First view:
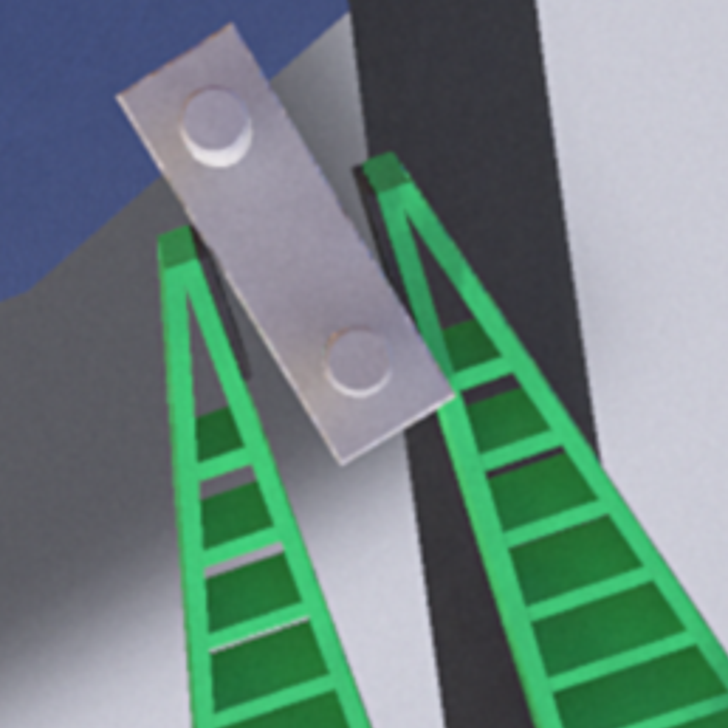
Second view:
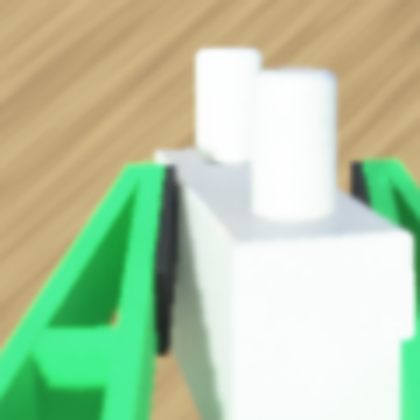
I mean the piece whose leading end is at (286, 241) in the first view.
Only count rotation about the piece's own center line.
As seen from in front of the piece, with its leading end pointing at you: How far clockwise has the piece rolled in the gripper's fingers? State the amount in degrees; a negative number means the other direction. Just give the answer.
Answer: -12
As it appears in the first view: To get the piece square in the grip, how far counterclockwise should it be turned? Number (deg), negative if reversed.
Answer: -12
